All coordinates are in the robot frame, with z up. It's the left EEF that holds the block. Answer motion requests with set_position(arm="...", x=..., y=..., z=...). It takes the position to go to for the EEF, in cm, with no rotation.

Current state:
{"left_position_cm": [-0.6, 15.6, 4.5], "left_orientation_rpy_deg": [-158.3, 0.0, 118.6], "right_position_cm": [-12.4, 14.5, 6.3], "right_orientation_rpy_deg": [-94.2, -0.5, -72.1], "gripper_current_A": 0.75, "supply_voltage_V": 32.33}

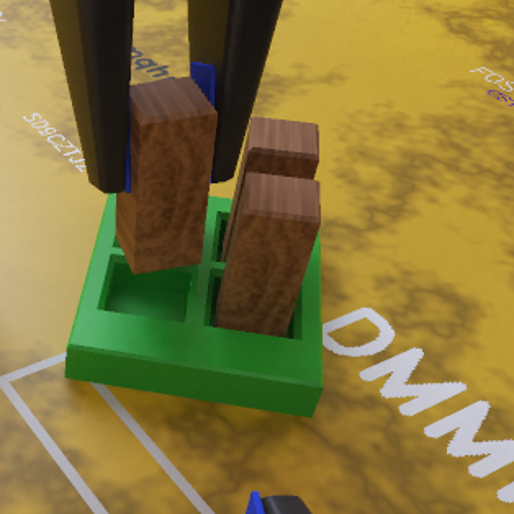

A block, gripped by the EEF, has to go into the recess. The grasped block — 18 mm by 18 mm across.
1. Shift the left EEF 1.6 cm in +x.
set_position(arm="left", x=1.0, y=15.6, z=4.5)

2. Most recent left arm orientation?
[-158.3, 0.0, 118.6]
